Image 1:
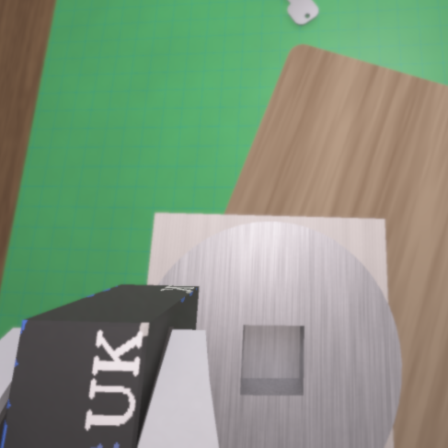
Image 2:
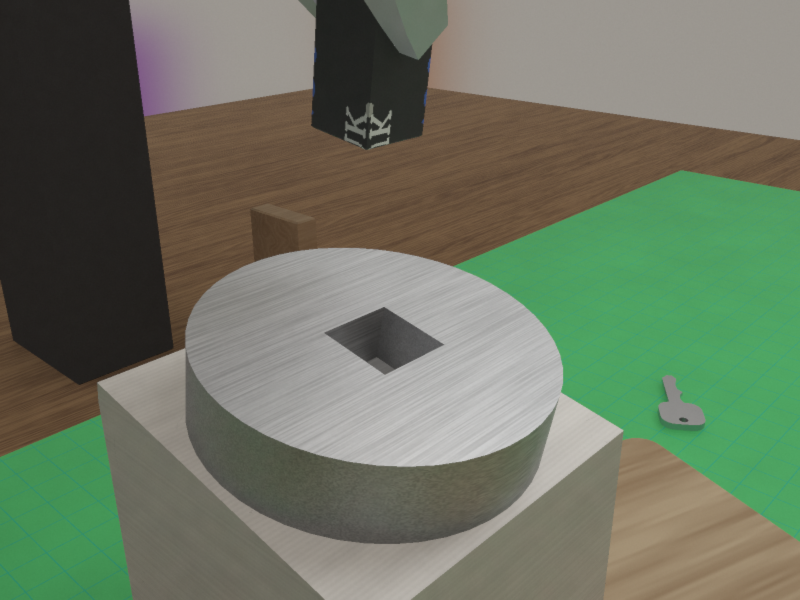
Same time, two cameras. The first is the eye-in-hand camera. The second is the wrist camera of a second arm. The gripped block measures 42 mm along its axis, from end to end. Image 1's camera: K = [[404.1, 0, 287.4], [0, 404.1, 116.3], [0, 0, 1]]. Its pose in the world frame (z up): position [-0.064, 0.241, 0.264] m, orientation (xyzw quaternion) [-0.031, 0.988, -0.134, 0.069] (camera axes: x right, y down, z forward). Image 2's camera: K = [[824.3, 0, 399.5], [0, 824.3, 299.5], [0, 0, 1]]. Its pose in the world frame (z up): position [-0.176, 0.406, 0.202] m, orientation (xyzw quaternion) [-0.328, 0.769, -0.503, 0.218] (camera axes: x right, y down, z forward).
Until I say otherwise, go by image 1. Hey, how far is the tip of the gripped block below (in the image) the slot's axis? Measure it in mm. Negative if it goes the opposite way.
-19
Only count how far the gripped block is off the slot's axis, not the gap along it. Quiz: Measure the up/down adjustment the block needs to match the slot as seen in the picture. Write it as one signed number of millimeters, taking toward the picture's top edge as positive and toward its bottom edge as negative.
-19 mm
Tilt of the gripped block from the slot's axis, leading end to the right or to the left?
Right
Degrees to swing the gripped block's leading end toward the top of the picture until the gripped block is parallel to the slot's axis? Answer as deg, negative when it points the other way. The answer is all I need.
0
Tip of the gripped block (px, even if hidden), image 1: (156, 327)
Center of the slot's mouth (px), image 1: (272, 359)
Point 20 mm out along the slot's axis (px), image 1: (274, 381)
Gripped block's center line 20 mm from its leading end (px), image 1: (127, 351)
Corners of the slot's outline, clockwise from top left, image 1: (243, 324), (304, 325), (303, 395), (239, 395)
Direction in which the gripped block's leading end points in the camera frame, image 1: [-0.01, 0.26, 0.97]
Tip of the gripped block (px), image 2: (366, 132)
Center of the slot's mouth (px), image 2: (384, 338)
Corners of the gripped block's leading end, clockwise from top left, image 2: (313, 127), (367, 116), (419, 136), (366, 150)
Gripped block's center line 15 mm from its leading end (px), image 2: (371, 73)
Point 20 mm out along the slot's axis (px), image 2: (395, 267)
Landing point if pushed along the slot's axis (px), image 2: (351, 266)
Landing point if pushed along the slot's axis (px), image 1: (185, 300)
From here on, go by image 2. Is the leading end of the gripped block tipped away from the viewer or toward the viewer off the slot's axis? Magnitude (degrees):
1° toward
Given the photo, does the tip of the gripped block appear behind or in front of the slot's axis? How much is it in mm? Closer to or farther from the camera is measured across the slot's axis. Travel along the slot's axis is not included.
34 mm behind
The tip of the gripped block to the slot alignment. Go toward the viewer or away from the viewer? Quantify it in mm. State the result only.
34 mm toward
